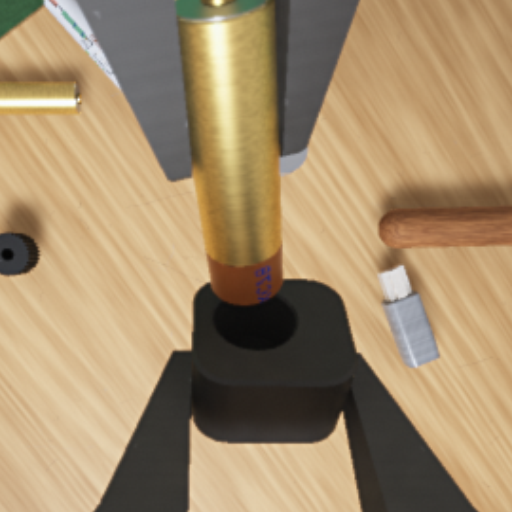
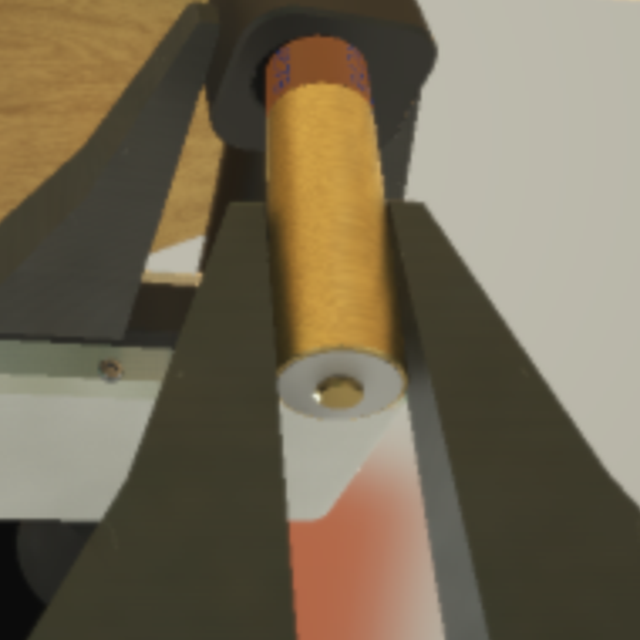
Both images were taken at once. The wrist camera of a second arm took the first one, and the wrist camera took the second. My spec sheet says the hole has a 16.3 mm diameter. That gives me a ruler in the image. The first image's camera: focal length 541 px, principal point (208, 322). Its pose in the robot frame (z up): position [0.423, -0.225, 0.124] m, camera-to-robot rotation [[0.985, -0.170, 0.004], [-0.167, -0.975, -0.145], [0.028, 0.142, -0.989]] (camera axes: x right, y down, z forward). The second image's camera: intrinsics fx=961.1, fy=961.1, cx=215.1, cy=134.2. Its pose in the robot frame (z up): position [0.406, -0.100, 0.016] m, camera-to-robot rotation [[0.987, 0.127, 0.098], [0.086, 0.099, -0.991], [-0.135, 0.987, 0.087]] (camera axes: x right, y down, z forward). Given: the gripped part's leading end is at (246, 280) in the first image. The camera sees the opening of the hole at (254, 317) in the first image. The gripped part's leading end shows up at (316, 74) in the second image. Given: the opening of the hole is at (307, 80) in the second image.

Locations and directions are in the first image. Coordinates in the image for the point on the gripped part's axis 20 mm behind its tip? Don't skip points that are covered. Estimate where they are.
(238, 195)
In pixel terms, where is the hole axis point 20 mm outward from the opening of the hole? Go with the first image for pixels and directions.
(264, 235)
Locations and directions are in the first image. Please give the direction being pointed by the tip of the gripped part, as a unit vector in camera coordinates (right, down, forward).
[0.12, 0.67, 0.73]
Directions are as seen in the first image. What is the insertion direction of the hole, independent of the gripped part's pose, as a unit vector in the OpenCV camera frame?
[-0.02, 0.69, 0.72]
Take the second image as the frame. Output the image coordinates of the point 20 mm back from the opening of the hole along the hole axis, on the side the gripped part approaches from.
(335, 179)
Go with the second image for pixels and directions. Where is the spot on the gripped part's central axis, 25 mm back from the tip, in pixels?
(325, 206)
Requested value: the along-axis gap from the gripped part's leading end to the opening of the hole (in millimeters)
5.0 mm
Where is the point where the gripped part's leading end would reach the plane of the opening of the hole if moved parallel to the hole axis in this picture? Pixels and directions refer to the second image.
(309, 51)
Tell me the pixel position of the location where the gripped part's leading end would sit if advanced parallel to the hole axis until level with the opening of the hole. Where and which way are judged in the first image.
(245, 298)
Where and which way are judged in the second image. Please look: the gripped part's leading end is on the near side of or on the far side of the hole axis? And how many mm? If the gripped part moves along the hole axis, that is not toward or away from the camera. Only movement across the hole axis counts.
near side, 5.4 mm
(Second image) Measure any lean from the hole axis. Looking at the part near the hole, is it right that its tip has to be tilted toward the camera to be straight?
Yes
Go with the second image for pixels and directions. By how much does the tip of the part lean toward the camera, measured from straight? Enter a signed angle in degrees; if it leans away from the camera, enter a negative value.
-3°
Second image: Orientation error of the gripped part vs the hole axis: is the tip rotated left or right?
right
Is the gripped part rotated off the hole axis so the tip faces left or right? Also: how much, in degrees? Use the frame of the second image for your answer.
right, 8°
